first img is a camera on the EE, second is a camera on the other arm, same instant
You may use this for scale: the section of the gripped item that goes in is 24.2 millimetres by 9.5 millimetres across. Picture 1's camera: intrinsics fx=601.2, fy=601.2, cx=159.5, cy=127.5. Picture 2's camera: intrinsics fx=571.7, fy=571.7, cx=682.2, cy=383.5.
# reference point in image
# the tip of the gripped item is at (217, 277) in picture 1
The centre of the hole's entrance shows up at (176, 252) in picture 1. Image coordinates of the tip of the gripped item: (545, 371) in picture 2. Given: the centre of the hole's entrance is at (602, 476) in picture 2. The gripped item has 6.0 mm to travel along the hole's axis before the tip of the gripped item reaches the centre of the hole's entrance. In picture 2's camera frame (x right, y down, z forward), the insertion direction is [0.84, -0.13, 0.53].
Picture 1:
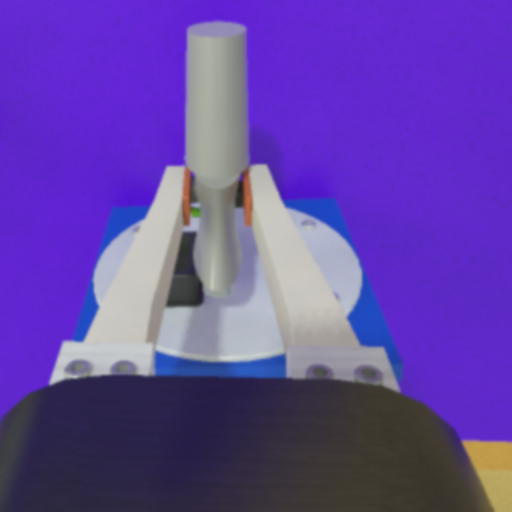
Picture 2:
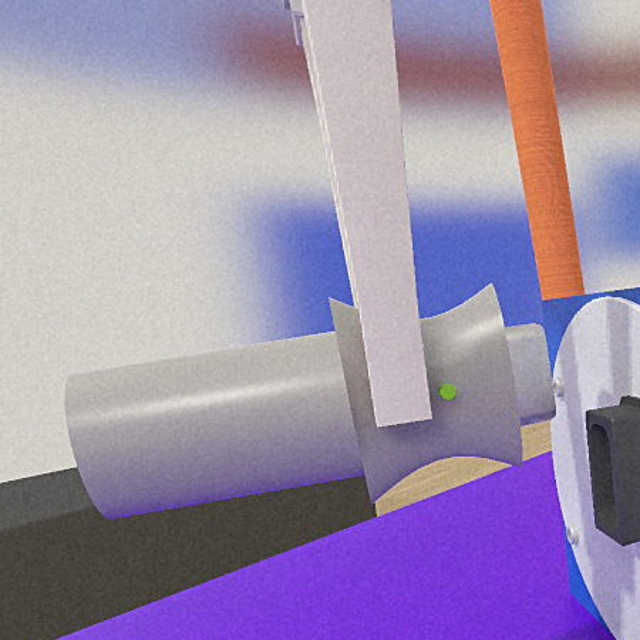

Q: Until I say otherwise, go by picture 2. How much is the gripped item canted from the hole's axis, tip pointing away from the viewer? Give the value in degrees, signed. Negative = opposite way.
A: -3
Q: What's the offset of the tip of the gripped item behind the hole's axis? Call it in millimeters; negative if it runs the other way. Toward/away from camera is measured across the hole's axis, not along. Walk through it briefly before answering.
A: Picture 2: tip at (545, 371), hole at (602, 476)
Picture 1: tip at (217, 277), hole at (176, 252)
Let g be the gap along the axis, d the offset away from picture 2's camera, and s the offset downward in picture 2
s ≈ -27.8 mm
In picture 2 it looks 8.4 mm out along the axis: 0.92 g + 0.38 d + 0.04 s = 8.4
In picture 1 it looks 13.1 mm across the axis (right is positive): 1.0 d - 0.1 s = 13.1
Solving: g = 6.1 mm, d = 10.3 mm
=> 10.3
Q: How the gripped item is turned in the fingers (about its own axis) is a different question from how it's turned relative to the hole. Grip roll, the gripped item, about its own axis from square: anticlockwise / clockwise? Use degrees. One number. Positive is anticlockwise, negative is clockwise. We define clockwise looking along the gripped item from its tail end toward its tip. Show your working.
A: Across its tip, its midline runs from (538, 325) to (552, 416)
Square in the fingers, that would run from (538, 325) to (552, 416)
So it's rolled about 0°
=> 0
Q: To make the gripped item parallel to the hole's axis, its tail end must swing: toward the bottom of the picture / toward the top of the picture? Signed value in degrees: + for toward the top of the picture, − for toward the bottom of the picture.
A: 2
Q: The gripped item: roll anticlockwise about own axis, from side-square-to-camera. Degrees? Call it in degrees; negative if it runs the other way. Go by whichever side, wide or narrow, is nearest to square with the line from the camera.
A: -7
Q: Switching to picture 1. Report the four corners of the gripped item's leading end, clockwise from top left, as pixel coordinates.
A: (204, 258), (230, 259), (232, 297), (203, 297)
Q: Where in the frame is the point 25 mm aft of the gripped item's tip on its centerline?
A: (217, 209)
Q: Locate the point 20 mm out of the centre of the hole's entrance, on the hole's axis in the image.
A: (171, 205)
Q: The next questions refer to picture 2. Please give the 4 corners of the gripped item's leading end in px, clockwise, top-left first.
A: (533, 325), (544, 325), (557, 418), (546, 413)
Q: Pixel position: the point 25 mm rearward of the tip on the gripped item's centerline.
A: (438, 389)
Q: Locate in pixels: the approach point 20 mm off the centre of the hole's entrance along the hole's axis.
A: (519, 496)
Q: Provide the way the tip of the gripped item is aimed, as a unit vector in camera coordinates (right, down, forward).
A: [0.86, -0.17, 0.48]
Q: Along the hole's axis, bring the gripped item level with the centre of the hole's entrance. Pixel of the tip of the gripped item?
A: (568, 368)
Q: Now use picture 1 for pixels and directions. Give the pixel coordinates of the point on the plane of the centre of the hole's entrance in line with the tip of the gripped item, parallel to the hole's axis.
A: (218, 292)
